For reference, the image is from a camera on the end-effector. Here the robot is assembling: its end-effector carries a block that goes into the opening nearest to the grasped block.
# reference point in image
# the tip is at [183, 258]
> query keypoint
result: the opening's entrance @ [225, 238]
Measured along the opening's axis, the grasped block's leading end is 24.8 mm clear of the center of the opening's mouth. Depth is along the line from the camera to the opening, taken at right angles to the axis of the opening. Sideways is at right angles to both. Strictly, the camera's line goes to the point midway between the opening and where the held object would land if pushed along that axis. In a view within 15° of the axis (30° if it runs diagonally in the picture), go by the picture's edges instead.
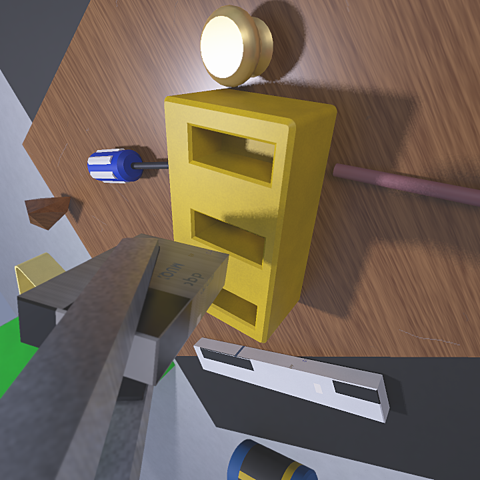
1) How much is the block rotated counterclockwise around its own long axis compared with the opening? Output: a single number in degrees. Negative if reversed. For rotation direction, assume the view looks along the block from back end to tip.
0
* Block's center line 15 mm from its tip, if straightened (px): [157, 275]
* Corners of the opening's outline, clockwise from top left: [192, 211], [263, 239], [260, 266], [193, 237]
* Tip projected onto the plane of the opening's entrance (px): [218, 235]

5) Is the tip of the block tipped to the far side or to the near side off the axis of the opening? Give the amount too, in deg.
24 degrees to the far side

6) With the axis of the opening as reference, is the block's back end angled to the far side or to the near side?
Near side
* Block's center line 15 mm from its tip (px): [167, 271]
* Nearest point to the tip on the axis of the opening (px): [190, 262]
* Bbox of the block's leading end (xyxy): [141, 234, 228, 282]

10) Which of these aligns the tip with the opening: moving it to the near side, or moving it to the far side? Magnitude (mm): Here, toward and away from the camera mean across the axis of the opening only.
3 mm to the near side

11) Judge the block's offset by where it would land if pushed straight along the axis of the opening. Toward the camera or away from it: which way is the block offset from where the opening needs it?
Away
